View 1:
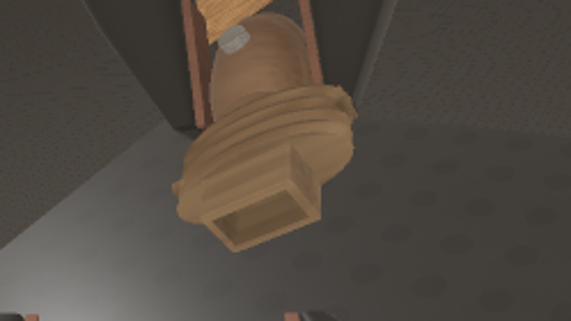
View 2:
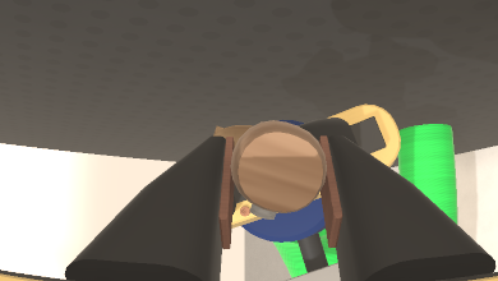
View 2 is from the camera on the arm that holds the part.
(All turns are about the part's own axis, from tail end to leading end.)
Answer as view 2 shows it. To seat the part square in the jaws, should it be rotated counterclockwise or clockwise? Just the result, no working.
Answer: Counterclockwise

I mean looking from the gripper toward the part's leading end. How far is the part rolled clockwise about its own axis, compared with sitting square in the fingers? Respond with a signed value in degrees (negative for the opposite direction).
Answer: 18
